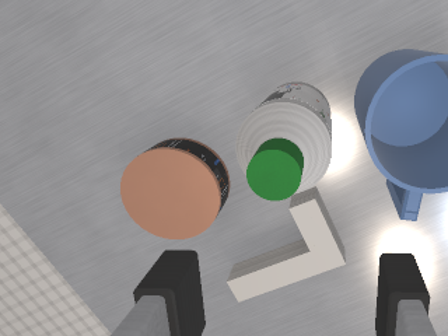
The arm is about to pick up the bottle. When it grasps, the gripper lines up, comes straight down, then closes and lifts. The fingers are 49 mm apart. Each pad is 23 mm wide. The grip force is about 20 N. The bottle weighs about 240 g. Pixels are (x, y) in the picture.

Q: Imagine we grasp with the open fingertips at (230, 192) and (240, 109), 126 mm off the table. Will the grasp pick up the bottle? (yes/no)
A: no
